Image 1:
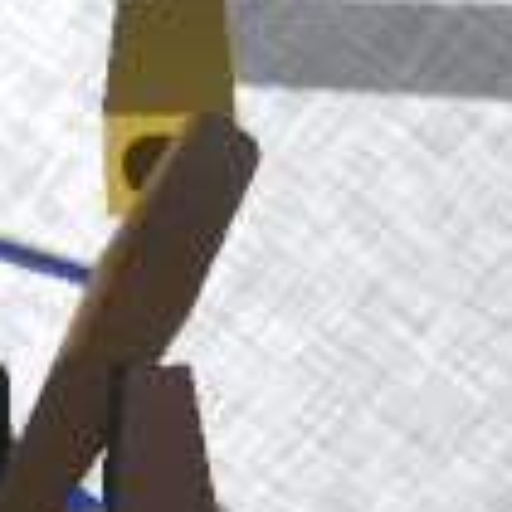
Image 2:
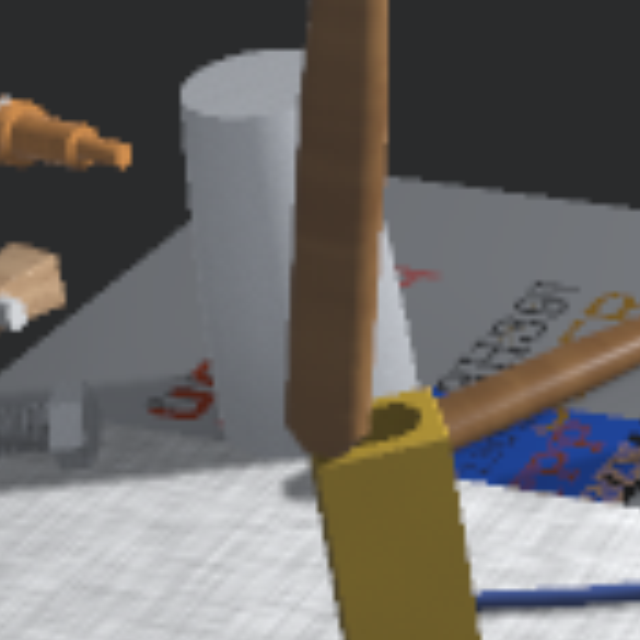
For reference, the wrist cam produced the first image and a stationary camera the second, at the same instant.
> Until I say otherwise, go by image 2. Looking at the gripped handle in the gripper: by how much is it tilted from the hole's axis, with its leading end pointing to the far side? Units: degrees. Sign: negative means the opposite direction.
-0.8
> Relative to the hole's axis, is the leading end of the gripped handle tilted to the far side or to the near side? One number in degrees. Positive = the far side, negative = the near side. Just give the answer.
-0.8
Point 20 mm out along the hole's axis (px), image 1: (169, 213)
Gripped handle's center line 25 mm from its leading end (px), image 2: (333, 300)
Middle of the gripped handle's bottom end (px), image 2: (325, 447)
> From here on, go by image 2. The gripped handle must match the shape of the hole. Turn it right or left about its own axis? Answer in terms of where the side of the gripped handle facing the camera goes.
Right
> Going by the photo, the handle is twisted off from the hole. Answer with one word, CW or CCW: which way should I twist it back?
CCW
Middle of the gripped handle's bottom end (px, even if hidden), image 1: (223, 138)
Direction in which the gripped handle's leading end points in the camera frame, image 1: [0.23, -0.26, 0.94]
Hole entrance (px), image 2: (374, 424)
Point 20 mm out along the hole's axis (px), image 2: (355, 312)
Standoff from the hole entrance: 1 mm
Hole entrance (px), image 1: (170, 166)
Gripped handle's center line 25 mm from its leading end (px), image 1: (192, 195)
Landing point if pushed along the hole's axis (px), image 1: (223, 136)
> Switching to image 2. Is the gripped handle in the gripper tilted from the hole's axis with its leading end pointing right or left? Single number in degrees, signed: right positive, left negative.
-11.3
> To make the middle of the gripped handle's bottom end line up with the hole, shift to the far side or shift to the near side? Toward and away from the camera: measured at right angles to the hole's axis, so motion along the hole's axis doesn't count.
Far side
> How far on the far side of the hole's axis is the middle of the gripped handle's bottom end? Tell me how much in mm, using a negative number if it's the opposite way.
-5
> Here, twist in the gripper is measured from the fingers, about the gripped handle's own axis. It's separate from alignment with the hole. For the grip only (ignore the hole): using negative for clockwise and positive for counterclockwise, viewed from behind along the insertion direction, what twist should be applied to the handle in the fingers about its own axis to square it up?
31.2°
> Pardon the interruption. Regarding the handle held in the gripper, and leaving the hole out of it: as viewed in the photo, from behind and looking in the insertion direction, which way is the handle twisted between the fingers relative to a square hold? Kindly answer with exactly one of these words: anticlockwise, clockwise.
clockwise
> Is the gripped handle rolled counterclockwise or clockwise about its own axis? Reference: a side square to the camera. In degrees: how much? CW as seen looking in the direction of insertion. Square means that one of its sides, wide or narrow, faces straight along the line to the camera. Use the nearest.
Unclear from this view: somewhere between 36.0° clockwise and 6.0° clockwise. A closer look or another angle would help.
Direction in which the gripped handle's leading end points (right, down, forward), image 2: [-0.13, 0.91, 0.39]
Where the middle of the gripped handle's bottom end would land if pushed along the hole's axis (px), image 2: (326, 452)
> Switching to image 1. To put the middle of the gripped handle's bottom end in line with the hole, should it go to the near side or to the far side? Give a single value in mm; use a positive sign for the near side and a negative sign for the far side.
-4
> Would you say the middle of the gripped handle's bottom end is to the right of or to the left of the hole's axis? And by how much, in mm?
8 mm right
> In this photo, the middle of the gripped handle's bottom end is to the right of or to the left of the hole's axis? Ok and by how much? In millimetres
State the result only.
8 mm right
